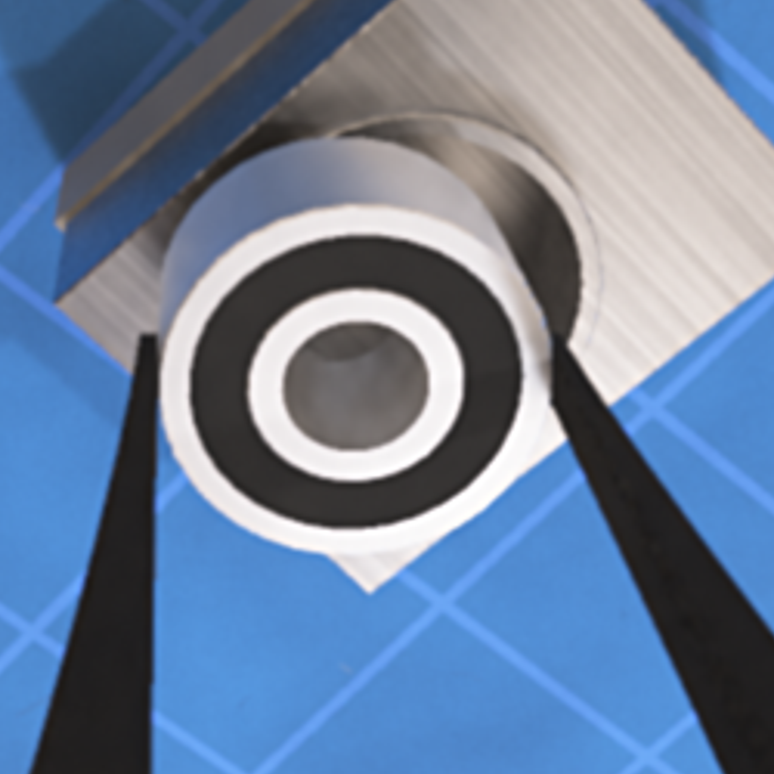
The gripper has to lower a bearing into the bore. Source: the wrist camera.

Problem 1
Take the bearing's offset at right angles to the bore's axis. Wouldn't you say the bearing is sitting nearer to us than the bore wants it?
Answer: Yes
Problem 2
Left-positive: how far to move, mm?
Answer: -9 mm
